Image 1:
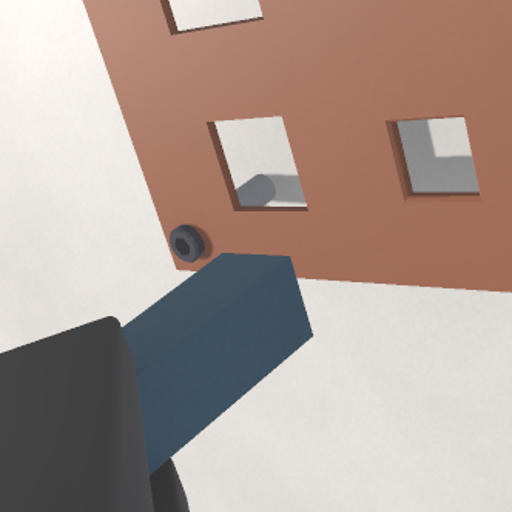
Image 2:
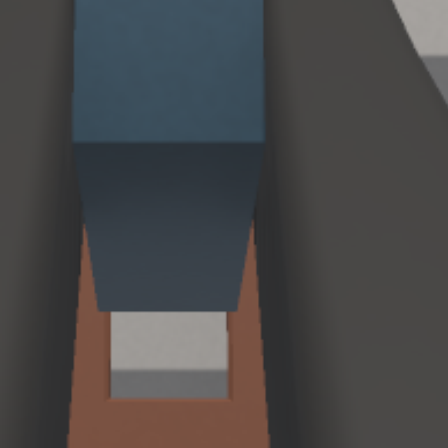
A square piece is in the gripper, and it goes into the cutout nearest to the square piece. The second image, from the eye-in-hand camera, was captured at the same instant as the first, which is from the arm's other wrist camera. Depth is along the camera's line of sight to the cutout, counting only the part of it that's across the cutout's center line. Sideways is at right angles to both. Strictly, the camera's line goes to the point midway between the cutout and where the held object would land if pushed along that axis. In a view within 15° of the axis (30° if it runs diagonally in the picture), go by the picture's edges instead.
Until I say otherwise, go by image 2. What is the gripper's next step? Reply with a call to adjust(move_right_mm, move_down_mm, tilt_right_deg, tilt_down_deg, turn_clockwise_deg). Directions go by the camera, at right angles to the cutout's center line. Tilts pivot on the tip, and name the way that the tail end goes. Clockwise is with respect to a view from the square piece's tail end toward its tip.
adjust(0.1, 0.0, 0, 0, 0)
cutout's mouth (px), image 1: (433, 160)
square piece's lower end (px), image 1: (267, 293)
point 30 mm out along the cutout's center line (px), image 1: (282, 280)
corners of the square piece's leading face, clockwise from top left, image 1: (222, 252), (290, 255), (313, 335), (246, 328)
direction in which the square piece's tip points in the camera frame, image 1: [0.70, -0.54, 0.46]
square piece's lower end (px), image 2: (167, 244)
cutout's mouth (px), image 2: (168, 338)
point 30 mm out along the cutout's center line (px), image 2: (169, 253)
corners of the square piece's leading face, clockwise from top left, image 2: (99, 178), (235, 178), (236, 312), (98, 312)
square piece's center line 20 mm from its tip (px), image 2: (168, 161)
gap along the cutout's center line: 32.7 mm
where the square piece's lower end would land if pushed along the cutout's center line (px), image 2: (167, 338)
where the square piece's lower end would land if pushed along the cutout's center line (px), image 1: (433, 160)
